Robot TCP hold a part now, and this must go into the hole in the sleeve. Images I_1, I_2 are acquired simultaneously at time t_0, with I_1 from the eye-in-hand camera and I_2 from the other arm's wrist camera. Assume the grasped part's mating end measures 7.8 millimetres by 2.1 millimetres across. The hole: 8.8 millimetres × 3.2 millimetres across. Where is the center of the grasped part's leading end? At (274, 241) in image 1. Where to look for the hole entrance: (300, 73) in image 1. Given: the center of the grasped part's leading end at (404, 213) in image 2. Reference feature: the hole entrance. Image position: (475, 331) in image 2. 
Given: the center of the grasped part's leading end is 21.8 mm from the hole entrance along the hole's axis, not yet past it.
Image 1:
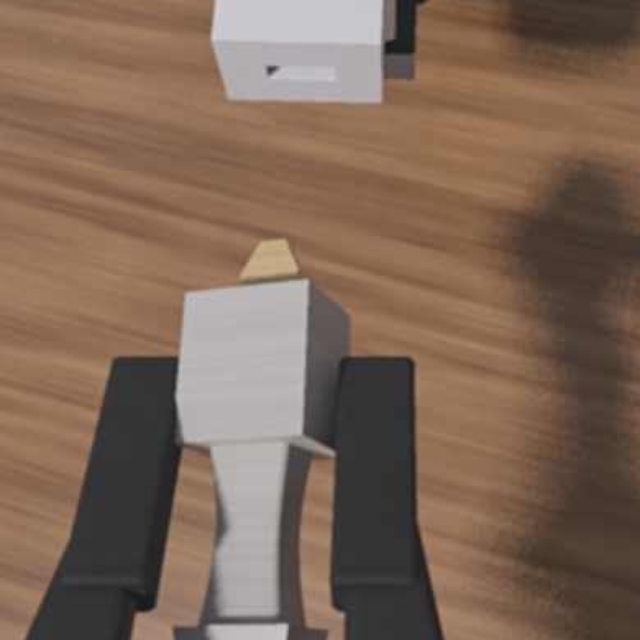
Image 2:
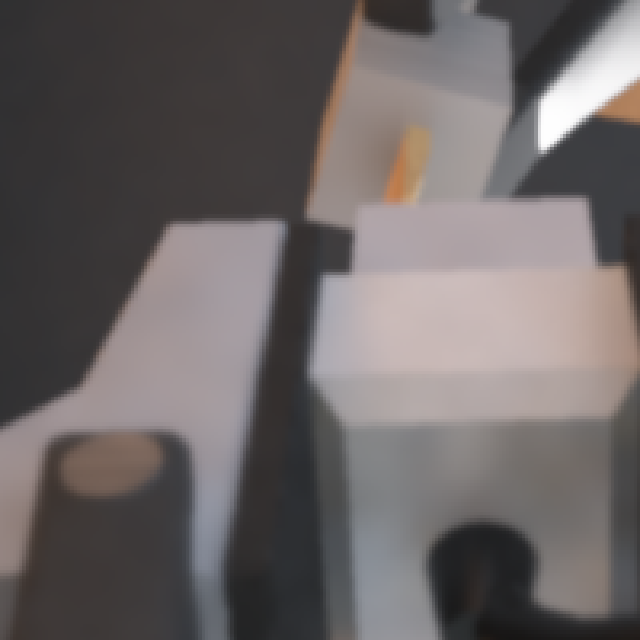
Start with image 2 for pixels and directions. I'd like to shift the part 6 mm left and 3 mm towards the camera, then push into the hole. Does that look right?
Not yet. That move goes the wrong way. Twist the part 18 degrees clockwise, as seen from its rear end. Move the part 6 mm right and 3 mm towards the camera. Then guide it straight in.

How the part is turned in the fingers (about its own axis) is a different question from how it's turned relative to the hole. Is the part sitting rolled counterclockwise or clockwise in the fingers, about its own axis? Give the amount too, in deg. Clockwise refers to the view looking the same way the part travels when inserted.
counterclockwise, 18 degrees

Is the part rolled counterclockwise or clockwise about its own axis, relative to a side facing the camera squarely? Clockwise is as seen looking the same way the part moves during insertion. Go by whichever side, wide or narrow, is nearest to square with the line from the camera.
counterclockwise
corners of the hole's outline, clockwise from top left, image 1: (266, 66), (333, 67), (334, 79), (268, 78)
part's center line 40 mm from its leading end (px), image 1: (255, 570)
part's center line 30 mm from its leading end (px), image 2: (415, 60)
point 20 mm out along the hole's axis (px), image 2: (472, 195)
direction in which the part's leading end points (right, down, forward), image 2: [0.02, 0.41, -0.91]
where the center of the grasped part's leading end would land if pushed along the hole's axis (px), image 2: (396, 363)
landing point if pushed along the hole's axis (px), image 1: (285, 93)

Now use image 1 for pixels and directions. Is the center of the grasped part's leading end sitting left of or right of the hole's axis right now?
left
